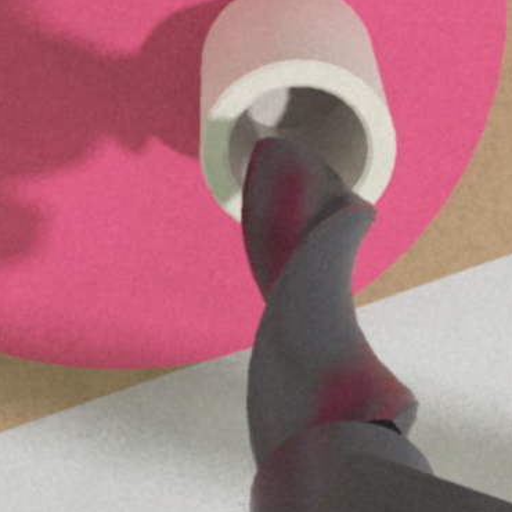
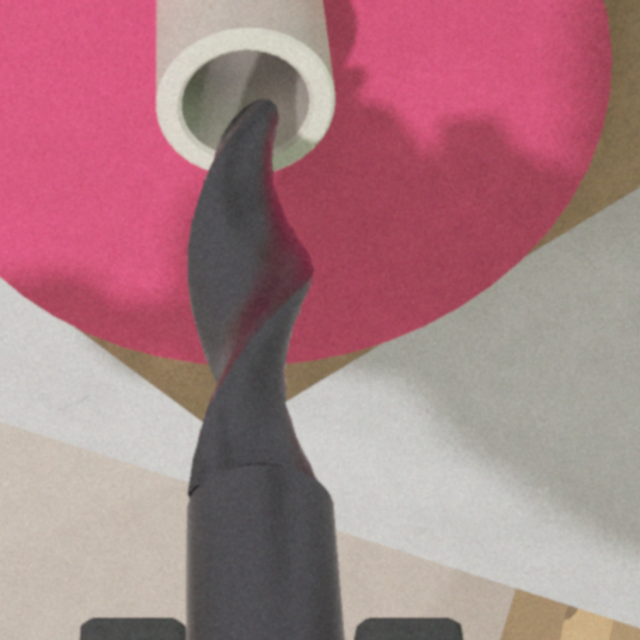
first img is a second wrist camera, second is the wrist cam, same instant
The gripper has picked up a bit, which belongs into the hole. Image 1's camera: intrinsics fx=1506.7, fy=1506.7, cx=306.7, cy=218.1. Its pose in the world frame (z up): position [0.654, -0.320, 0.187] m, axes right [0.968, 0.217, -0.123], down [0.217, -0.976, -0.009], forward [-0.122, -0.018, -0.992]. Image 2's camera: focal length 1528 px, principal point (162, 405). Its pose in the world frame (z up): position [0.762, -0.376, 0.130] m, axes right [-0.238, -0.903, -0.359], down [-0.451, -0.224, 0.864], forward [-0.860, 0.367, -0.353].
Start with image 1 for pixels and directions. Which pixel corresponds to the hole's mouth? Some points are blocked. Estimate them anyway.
(298, 153)

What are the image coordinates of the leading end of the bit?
(304, 181)

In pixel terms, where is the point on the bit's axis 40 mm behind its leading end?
(334, 423)

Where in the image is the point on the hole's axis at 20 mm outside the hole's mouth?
(310, 251)

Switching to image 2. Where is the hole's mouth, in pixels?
(245, 107)

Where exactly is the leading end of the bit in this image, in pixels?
(245, 144)

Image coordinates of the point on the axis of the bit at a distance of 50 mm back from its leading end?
(260, 524)

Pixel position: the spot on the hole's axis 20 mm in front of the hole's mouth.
(253, 229)

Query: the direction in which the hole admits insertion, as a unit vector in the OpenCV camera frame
[0.00, -0.73, 0.68]

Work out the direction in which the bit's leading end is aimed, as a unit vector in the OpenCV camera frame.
[0.01, -0.73, 0.68]

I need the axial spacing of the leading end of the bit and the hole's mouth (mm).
6.6 mm

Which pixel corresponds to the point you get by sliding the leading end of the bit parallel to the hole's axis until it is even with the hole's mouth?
(243, 106)

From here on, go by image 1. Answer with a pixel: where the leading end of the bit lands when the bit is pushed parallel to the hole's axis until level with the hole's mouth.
(301, 151)

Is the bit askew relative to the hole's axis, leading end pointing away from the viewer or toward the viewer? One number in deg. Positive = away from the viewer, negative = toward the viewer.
1

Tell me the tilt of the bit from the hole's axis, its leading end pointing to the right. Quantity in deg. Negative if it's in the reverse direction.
0

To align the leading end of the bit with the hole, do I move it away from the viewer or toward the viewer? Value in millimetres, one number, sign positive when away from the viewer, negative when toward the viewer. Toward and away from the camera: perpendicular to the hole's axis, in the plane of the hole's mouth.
0.1

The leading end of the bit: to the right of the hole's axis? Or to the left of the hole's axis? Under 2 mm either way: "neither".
neither

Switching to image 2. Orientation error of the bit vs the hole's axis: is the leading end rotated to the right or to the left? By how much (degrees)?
right, 1°
